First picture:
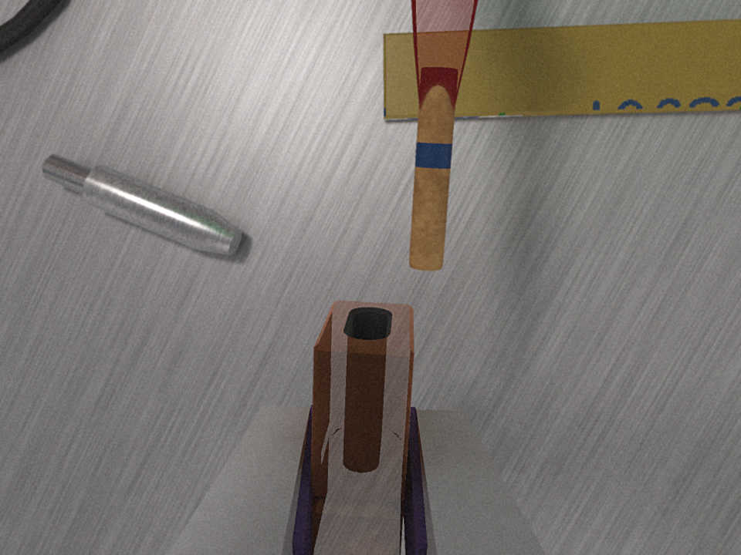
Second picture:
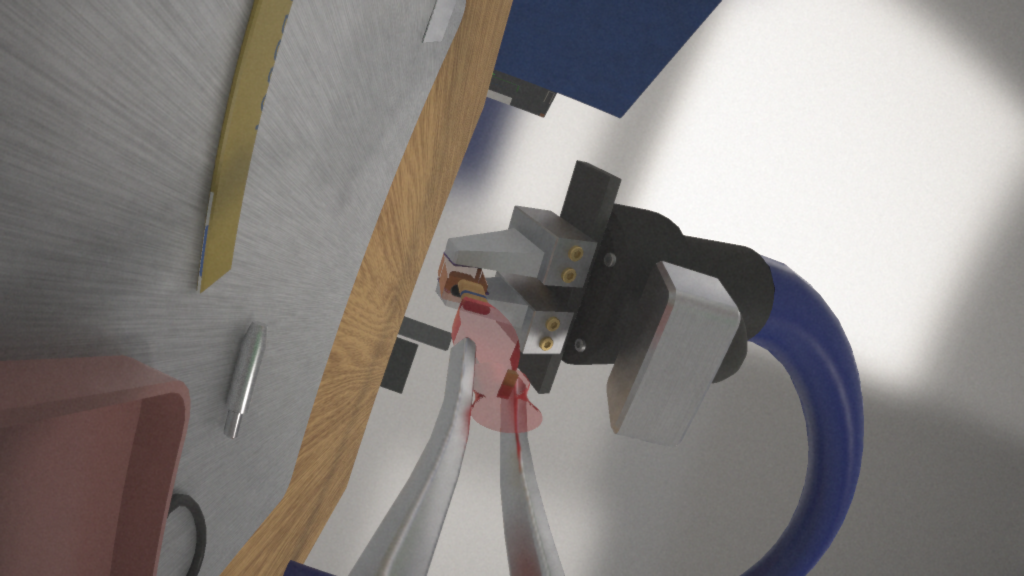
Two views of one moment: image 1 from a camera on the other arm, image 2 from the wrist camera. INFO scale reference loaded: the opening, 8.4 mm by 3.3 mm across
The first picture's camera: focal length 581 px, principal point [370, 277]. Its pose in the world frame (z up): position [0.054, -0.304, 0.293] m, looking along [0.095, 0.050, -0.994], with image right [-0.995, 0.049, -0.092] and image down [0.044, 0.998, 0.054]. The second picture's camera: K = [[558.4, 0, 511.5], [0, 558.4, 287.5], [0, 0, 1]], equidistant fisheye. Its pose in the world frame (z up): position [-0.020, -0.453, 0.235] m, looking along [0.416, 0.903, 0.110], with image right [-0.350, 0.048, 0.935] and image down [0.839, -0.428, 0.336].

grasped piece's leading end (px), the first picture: [426, 260]
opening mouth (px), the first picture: [368, 322]
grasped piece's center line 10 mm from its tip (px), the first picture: [434, 144]
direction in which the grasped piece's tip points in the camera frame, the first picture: [-0.04, 0.97, 0.25]
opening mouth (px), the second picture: [464, 292]
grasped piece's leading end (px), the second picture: [470, 285]
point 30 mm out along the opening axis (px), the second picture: [475, 337]
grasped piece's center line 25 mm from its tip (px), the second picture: [480, 323]
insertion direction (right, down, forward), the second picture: [-0.17, -0.39, 0.90]
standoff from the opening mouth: 5.9 mm
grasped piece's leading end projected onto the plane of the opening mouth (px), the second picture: [468, 278]
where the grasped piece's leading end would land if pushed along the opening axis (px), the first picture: [421, 324]

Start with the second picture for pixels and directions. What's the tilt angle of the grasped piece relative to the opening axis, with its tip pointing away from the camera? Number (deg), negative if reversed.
-0.1

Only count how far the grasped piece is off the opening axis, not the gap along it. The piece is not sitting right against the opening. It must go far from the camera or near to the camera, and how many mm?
Far from the camera, by 4.3 mm.

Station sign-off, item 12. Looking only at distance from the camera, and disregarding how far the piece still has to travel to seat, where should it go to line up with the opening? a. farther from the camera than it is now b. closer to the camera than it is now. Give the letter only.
a

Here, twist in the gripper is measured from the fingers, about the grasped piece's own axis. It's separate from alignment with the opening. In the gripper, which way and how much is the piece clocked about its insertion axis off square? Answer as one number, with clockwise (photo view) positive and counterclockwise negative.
-24.2°

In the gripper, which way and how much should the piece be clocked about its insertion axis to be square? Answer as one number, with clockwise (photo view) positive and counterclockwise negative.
24.2°

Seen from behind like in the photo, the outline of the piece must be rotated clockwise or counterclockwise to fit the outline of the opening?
counterclockwise

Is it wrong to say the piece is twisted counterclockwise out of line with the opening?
Yes

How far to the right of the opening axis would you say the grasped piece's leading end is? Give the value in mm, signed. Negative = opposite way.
+2.2

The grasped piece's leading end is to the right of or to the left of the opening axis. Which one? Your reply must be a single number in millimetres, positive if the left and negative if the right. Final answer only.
-2.2
